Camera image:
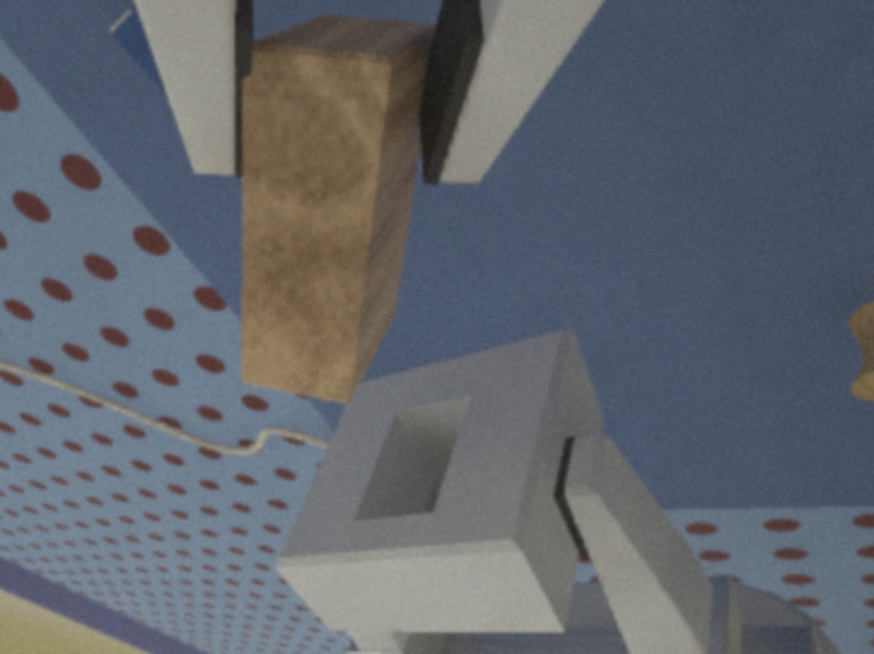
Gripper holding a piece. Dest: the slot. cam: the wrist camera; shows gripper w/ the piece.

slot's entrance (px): (412, 457)
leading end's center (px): (323, 350)
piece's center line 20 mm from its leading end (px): (336, 204)
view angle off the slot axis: 54°
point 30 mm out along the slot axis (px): (334, 327)
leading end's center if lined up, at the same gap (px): (326, 314)
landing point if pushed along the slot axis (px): (414, 495)

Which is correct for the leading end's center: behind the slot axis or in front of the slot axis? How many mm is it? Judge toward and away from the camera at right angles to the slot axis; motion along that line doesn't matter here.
10 mm in front

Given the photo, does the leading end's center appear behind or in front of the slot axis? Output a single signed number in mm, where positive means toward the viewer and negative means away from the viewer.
10

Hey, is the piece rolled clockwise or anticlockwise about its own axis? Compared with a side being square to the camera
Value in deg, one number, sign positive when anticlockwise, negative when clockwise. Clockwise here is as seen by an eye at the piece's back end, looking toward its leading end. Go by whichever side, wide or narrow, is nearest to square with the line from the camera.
-14

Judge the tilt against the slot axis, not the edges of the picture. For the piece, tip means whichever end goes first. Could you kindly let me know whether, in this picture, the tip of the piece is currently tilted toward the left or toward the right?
The tip is tilted toward the left.

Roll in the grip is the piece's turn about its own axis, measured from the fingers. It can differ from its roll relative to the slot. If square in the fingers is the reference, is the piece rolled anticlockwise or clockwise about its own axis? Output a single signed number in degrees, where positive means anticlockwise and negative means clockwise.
-20
